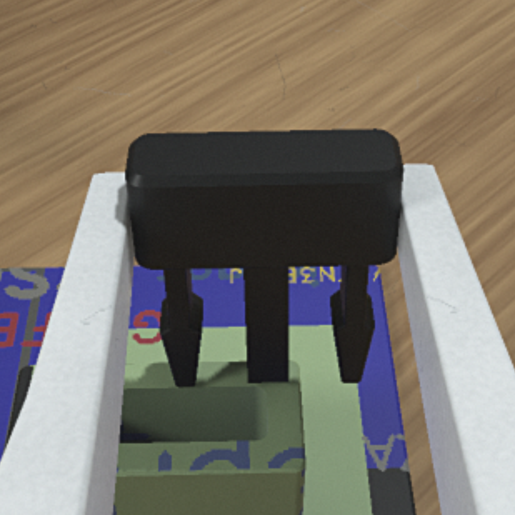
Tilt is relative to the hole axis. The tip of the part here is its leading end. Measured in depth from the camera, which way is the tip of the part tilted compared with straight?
Toward the camera

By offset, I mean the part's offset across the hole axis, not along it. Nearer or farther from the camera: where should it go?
nearer

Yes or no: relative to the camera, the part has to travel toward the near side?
Yes

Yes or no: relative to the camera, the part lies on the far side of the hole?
Yes

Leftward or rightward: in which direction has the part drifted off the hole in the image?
Rightward

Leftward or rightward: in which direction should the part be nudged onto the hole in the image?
Leftward
